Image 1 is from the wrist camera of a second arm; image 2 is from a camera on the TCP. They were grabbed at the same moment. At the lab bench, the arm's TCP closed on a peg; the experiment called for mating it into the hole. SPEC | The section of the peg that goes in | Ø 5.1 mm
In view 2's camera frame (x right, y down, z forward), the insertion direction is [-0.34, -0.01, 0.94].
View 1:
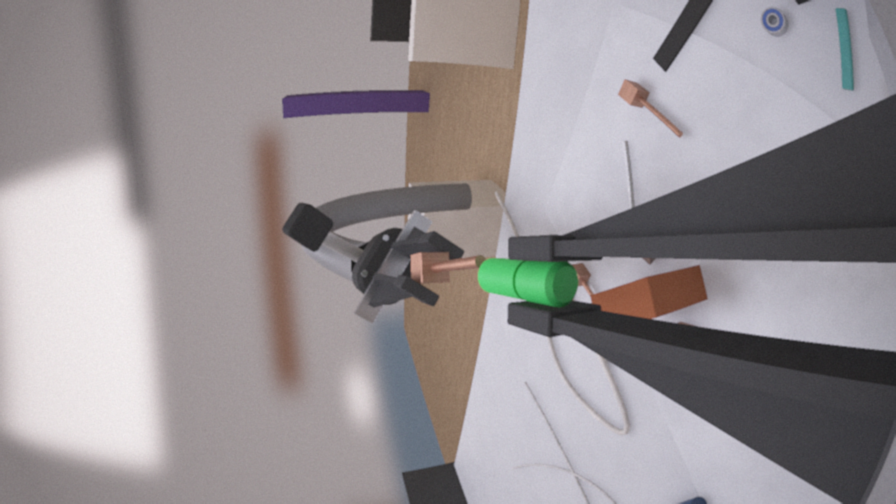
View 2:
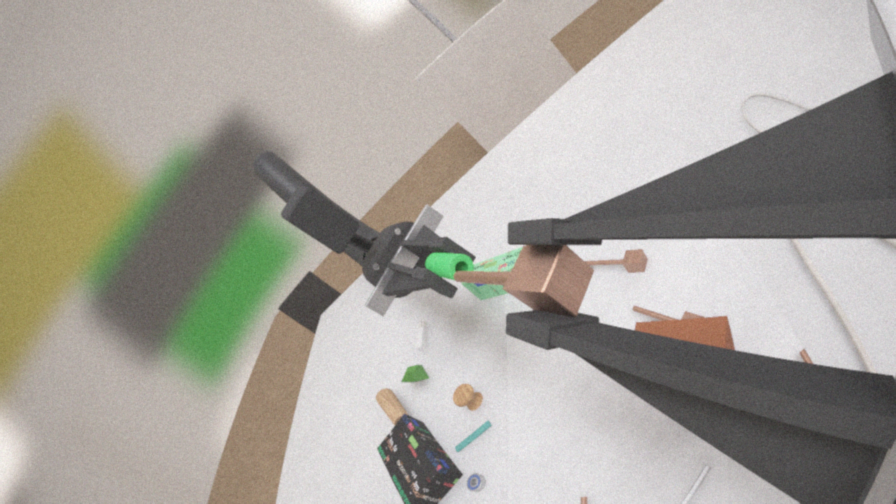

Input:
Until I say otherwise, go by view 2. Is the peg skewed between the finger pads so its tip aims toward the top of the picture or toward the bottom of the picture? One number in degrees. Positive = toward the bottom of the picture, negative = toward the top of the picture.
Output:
4
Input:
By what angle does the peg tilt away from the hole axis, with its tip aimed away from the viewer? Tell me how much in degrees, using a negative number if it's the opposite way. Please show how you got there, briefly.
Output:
If it were straight, the peg would be seen about 23° from end-on
It's seen about 27° from end-on
Its tail end leans 27 - 23 = 4° away from the viewer, so its tip points toward the viewer
Final answer: -4
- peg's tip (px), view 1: (480, 261)
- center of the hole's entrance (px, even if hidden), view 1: (492, 275)
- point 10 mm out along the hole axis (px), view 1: (479, 273)
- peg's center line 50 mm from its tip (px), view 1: (436, 267)
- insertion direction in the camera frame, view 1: [0.40, 0.00, -0.92]
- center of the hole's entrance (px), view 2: (461, 268)
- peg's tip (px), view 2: (458, 276)
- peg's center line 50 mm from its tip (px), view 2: (526, 279)
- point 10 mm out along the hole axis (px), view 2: (470, 269)
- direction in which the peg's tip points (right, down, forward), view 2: [-0.42, 0.05, 0.91]
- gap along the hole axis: 6.2 mm
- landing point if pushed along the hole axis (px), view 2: (453, 275)
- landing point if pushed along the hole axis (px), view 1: (489, 262)
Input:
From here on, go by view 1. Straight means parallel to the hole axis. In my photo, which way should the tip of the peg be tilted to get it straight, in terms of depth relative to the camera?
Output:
Away from the camera
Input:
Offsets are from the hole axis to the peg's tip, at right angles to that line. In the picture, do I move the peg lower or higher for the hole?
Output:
Move it lower in the picture.
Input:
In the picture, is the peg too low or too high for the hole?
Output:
It's too high in the picture.
